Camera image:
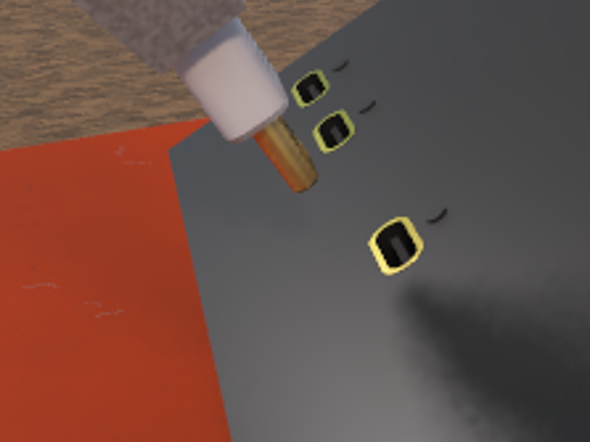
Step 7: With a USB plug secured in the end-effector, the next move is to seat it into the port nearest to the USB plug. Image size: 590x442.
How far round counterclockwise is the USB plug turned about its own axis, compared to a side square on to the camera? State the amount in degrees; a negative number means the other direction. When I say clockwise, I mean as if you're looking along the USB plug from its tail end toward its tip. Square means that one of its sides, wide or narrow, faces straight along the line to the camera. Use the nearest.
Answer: -4
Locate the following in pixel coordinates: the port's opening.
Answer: (396, 244)
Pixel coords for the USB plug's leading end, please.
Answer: (303, 174)
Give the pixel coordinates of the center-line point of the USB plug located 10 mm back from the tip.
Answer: (233, 79)
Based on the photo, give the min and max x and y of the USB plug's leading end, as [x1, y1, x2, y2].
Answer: [286, 155, 319, 194]
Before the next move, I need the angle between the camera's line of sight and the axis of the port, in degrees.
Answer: 66 deg
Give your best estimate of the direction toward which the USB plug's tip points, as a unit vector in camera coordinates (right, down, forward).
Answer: [0.53, 0.75, 0.40]
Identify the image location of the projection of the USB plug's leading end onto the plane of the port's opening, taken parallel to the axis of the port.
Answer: (369, 263)
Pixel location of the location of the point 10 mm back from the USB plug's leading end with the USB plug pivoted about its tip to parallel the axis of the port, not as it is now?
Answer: (233, 80)
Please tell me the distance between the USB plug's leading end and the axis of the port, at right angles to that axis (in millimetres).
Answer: 2.8 mm
